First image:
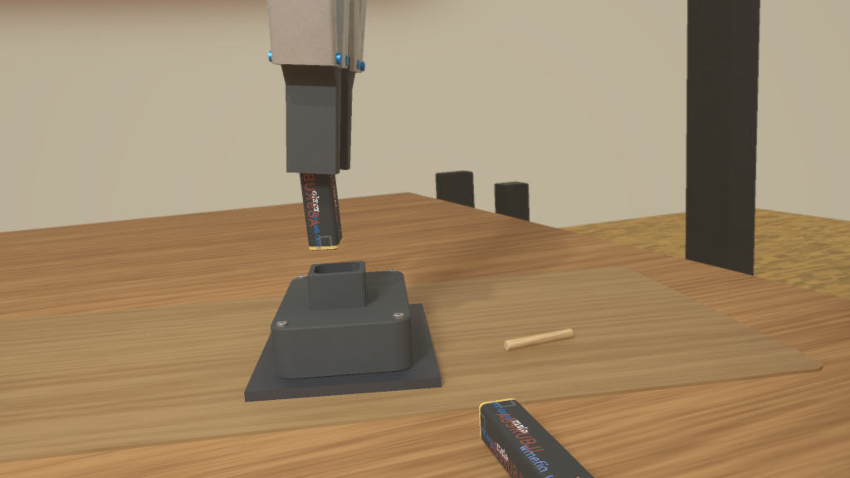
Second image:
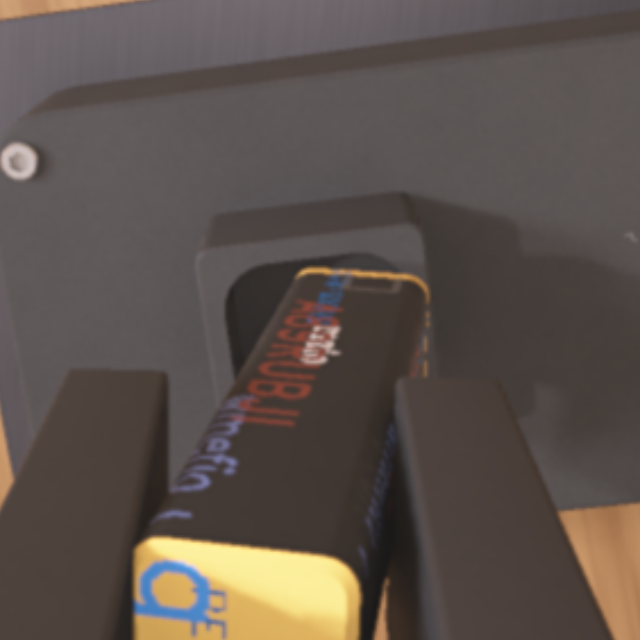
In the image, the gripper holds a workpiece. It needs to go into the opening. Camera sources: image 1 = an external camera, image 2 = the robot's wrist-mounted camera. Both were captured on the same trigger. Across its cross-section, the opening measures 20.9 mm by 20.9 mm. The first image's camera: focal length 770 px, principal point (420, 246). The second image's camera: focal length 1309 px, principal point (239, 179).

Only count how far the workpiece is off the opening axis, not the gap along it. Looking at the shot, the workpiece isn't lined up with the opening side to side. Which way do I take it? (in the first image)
Right

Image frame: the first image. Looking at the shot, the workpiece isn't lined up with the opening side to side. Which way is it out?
Left

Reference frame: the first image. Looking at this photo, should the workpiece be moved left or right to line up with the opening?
It should be moved right.

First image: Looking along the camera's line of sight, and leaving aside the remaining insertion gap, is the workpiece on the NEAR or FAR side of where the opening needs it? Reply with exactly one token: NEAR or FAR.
FAR

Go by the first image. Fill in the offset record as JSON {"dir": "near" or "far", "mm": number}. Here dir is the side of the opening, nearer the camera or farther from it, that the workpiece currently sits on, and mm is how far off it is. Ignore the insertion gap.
{"dir": "far", "mm": 4.7}

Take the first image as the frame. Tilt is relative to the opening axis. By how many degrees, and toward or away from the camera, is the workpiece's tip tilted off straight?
9 degrees, away from the camera.

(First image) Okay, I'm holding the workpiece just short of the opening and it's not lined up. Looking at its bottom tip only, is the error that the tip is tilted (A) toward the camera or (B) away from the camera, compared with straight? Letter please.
B

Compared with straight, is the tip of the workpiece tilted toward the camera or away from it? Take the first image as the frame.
The tip is tilted 9° away from the camera.

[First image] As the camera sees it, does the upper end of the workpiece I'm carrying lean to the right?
No

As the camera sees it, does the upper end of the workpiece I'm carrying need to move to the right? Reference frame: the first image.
Yes

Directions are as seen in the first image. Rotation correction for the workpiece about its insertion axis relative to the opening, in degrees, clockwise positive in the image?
-9
